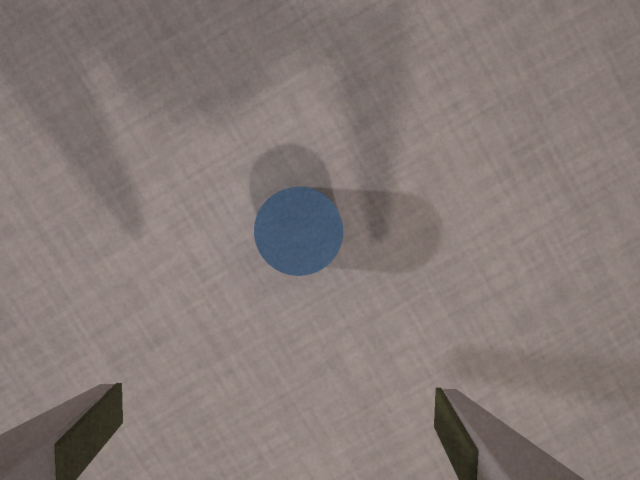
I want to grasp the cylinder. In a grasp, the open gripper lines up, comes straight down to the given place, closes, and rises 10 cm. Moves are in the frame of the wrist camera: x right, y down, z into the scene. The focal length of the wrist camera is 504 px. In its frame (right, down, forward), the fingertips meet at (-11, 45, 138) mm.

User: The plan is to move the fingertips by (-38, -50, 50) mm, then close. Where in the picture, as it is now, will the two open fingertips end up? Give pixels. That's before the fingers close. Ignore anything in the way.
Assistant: (72, 223) and (301, 227)

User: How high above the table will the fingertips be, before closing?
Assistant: 10 mm

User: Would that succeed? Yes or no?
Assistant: No
